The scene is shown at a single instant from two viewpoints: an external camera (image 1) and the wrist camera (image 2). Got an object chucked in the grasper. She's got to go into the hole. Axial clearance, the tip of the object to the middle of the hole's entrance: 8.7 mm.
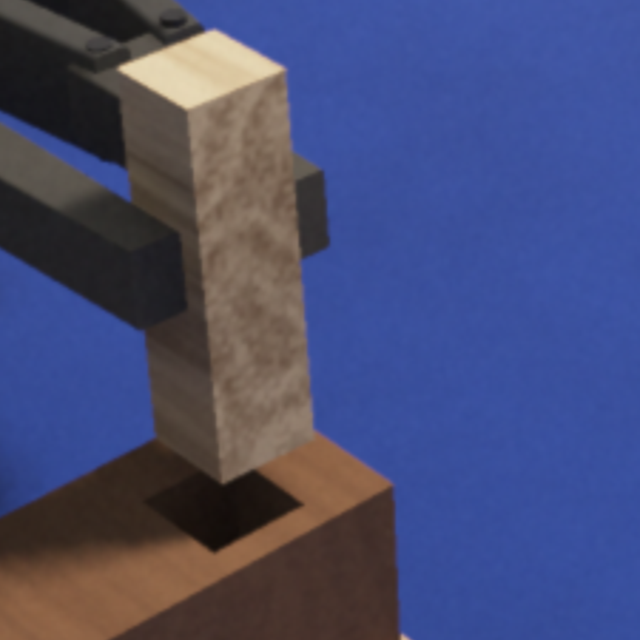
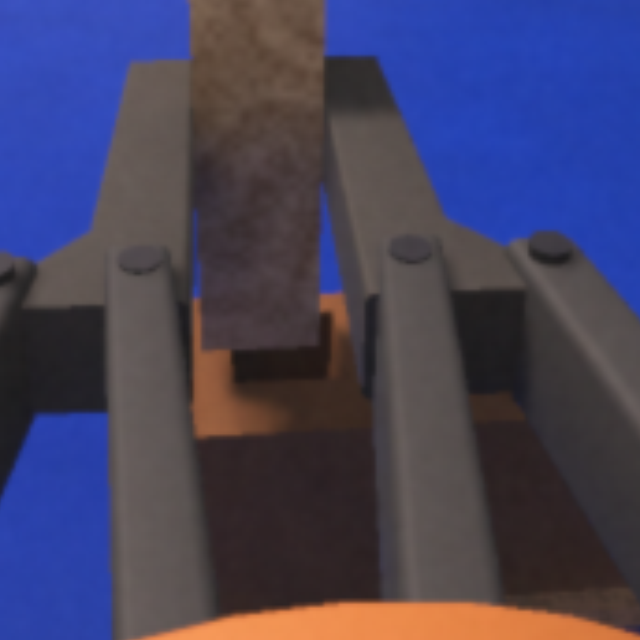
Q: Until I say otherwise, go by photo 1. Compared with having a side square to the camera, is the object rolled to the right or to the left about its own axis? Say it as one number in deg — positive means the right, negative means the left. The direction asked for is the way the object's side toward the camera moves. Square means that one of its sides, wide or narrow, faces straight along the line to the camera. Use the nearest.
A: 33.6
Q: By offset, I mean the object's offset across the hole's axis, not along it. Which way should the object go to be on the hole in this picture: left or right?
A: left
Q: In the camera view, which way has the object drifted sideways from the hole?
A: To the right
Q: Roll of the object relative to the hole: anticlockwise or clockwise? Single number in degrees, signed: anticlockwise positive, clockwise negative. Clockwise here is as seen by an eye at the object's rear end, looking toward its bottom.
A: -1.7
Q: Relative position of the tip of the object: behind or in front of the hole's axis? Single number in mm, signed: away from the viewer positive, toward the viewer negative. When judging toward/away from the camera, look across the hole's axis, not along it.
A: 5
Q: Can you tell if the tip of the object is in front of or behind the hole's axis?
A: Behind
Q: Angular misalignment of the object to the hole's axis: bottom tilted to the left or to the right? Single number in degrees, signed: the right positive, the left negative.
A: 0.9
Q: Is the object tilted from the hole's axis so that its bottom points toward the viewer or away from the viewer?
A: Toward
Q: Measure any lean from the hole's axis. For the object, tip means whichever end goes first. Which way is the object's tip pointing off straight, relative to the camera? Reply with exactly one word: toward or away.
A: toward
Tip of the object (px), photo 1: (234, 438)
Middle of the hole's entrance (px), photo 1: (223, 502)
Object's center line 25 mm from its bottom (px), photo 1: (222, 304)
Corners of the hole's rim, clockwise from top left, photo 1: (142, 501), (233, 453), (305, 504), (213, 554)
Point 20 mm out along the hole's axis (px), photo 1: (216, 401)
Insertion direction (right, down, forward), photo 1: [0.03, 0.84, 0.54]
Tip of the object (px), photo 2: (257, 311)
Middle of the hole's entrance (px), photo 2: (285, 345)
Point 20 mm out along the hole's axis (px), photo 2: (288, 241)
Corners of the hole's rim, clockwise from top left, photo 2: (227, 315), (332, 311), (348, 377), (233, 382)
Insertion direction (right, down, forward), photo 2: [-0.03, 0.93, 0.37]
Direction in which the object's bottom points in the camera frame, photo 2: [-0.01, 0.90, 0.43]
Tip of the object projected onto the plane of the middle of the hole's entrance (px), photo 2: (256, 356)
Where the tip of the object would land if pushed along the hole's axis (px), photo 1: (237, 482)
